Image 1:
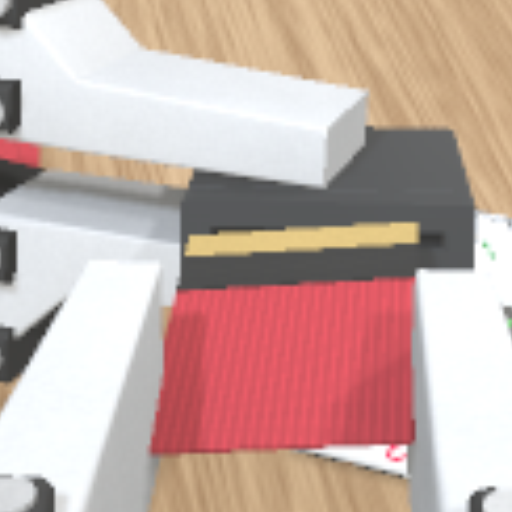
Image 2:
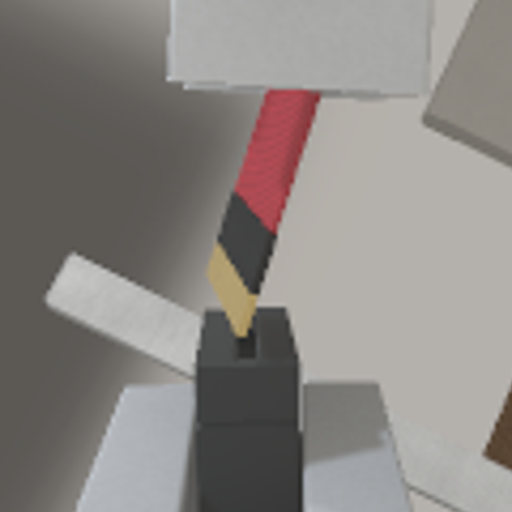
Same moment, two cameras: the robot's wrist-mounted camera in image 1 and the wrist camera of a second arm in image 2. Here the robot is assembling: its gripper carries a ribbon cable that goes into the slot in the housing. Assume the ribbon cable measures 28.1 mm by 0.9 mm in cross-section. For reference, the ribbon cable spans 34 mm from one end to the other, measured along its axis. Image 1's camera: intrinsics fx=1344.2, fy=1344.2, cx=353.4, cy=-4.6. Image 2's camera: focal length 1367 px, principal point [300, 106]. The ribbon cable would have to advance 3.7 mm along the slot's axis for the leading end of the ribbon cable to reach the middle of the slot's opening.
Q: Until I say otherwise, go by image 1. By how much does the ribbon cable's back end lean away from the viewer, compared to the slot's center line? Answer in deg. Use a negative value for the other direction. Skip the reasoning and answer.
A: 19
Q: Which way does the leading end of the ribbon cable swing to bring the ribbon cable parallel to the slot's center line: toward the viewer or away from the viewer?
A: Away
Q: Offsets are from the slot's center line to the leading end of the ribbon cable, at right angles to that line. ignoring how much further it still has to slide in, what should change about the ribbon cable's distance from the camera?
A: make it farther
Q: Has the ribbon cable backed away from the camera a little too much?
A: No
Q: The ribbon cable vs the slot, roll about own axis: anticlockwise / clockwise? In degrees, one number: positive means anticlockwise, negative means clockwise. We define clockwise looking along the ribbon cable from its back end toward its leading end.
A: 8
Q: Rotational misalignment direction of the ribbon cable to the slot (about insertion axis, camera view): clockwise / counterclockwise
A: counterclockwise
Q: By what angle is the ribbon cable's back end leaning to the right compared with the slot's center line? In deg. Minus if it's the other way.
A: -2
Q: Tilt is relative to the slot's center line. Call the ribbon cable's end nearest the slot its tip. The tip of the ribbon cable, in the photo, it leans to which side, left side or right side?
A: right
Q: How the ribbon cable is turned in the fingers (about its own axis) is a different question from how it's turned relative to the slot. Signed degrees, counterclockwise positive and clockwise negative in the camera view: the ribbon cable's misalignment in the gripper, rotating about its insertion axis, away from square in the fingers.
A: 8°
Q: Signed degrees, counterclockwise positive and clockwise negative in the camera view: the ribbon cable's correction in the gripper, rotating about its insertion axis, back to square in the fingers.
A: -8°
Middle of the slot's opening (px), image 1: [328, 239]
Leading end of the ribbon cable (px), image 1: [303, 231]
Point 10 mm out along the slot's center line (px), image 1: [326, 268]
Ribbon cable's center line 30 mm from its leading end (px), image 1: [278, 416]
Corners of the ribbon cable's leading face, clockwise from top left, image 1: [192, 235], [414, 221], [415, 227], [193, 241]
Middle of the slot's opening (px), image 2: [246, 333]
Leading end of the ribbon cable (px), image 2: [223, 302]
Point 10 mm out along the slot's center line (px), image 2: [243, 237]
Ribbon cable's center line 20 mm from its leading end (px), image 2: [283, 116]
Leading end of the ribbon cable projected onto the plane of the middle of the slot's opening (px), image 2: [224, 339]
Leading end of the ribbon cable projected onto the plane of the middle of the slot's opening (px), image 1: [304, 221]
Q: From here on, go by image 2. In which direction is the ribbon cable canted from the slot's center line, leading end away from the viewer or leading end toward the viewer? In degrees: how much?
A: Away, 3°
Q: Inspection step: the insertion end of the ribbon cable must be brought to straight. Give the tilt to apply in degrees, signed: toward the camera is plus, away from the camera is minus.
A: 3°
